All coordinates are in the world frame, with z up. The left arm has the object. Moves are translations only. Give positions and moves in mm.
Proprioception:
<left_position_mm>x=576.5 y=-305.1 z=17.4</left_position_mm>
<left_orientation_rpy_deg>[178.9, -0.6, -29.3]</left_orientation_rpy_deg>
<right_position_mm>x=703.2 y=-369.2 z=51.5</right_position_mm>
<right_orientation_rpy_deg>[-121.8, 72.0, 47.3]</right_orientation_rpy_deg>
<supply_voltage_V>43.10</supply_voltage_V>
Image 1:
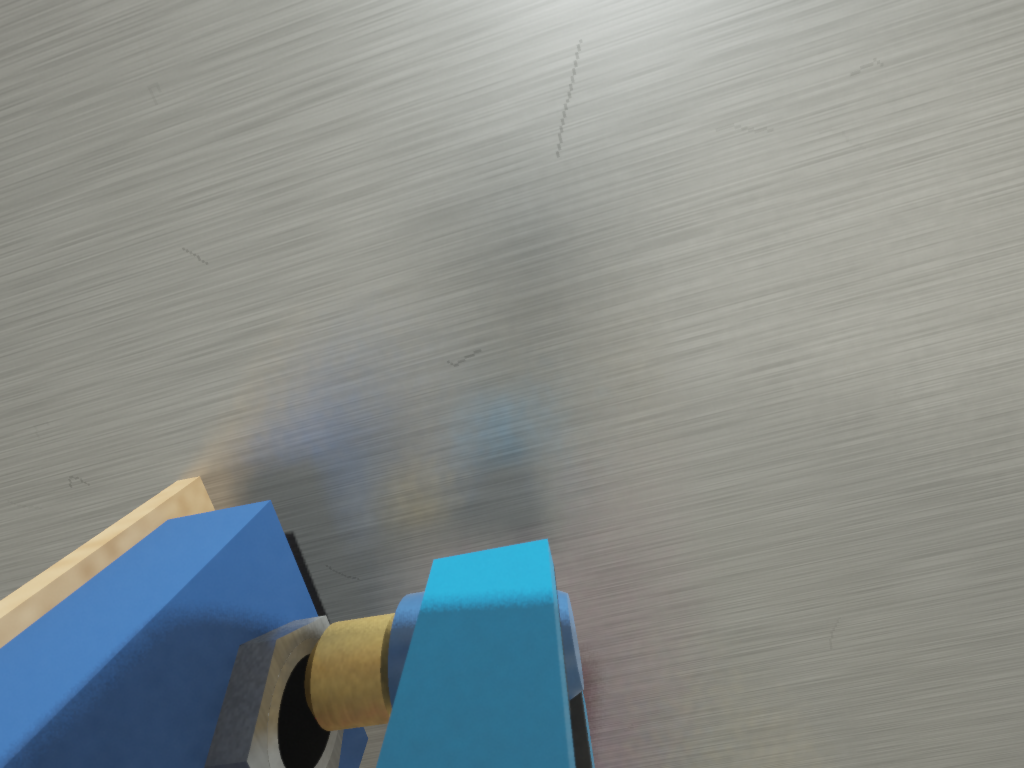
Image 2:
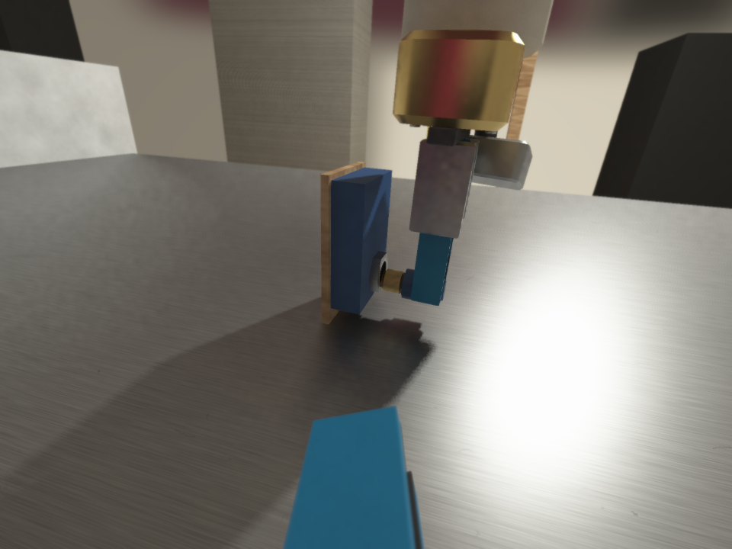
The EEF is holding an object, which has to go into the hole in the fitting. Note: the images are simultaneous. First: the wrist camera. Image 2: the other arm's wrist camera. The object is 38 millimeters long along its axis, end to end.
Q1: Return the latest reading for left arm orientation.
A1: [178.9, -0.6, -29.3]
